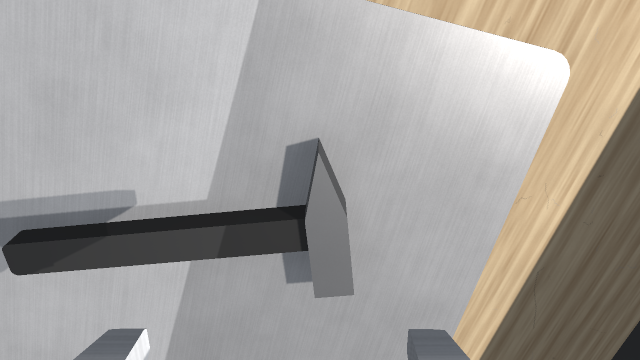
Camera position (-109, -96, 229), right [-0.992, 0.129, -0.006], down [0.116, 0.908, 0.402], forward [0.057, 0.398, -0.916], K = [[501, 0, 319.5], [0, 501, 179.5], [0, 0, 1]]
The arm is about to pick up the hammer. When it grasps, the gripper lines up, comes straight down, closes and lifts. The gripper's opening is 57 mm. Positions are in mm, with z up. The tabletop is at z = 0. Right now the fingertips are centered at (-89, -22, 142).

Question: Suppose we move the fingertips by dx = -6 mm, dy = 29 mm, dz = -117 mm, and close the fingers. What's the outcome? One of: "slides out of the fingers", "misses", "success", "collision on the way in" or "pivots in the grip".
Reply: misses
